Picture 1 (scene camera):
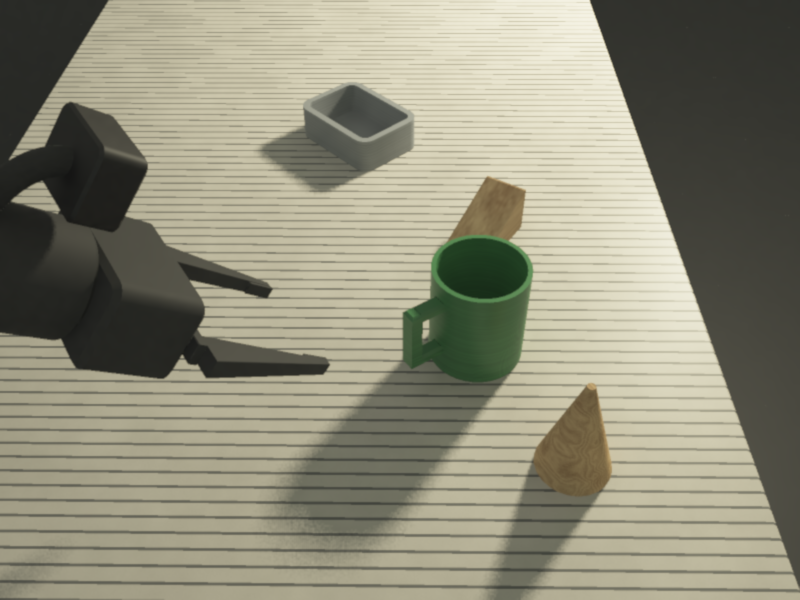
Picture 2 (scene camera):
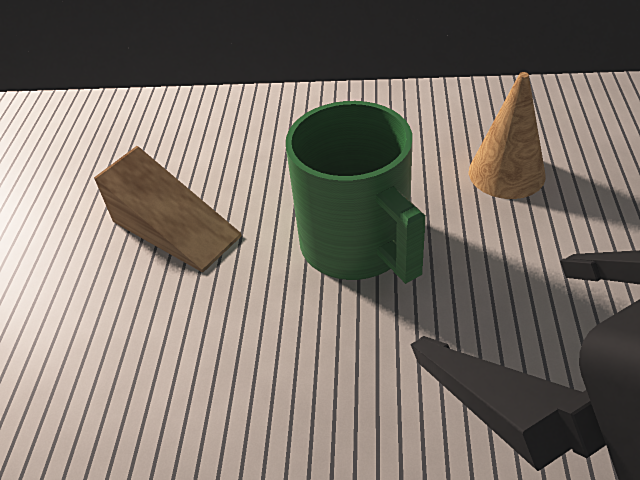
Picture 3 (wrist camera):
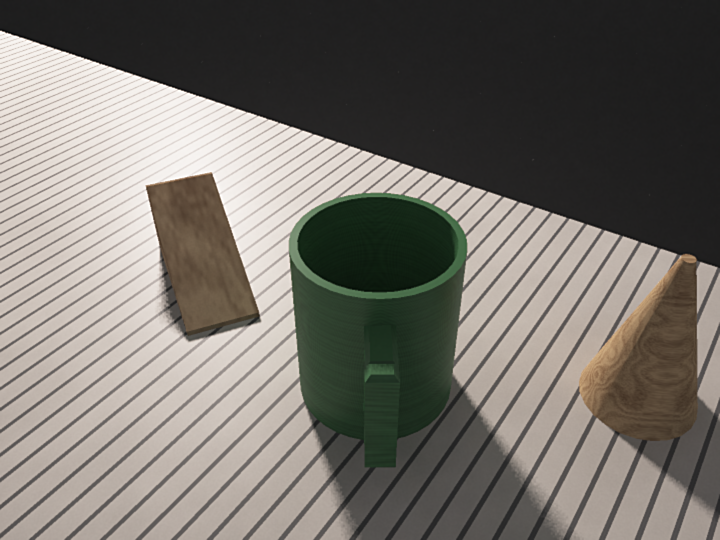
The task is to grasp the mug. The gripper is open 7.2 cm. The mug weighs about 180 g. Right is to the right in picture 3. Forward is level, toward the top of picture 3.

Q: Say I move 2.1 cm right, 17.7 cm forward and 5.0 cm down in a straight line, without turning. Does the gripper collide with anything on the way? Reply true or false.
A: true
